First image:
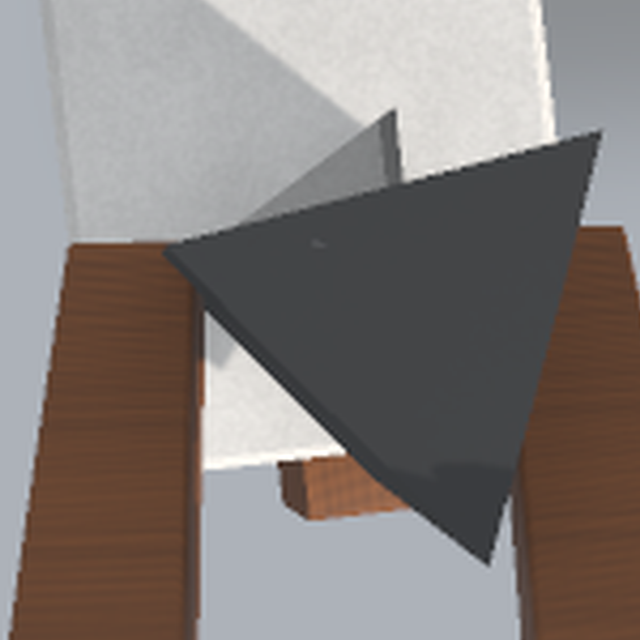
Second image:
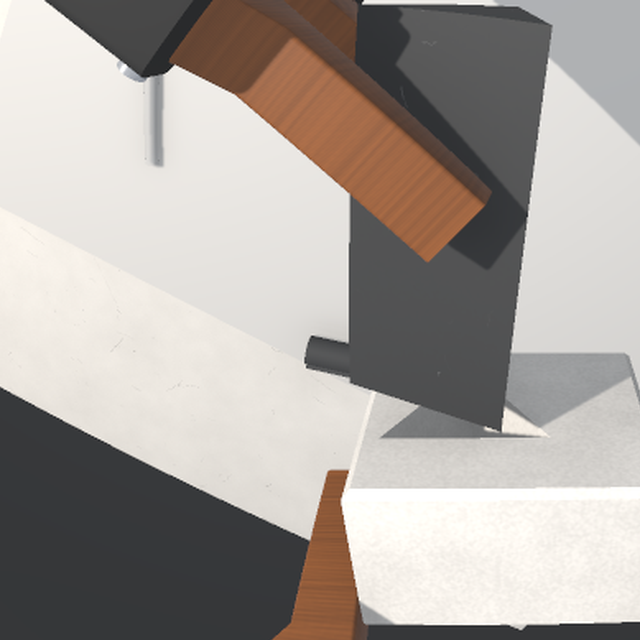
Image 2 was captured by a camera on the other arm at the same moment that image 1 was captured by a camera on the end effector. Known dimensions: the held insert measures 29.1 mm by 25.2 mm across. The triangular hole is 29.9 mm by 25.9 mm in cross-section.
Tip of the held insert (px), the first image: (330, 311)
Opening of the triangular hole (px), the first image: (325, 267)
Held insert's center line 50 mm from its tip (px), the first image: (393, 313)
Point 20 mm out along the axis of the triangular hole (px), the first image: (335, 287)
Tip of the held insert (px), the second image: (444, 383)
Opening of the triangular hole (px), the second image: (466, 412)
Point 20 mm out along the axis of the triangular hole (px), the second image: (462, 310)
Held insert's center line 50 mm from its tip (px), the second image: (466, 103)
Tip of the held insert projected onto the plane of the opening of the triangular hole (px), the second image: (445, 411)
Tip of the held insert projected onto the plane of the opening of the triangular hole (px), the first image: (327, 305)

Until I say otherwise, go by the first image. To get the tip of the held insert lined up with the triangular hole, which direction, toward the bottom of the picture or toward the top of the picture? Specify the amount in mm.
Up, 3.8 mm

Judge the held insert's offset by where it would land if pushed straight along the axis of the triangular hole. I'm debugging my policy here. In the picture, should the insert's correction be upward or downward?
Upward

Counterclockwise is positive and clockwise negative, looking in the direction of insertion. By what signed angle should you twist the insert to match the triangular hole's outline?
+22°

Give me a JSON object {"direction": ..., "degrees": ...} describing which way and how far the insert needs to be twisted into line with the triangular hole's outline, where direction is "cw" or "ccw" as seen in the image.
{"direction": "ccw", "degrees": 22}

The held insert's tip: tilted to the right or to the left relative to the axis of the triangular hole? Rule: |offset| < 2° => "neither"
Left

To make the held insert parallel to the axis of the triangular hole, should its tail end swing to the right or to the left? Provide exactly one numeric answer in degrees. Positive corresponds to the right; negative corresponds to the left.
-3

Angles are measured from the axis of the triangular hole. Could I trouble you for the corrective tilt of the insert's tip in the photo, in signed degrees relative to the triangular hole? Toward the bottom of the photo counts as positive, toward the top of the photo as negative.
-6°

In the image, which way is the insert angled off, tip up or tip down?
Tip down
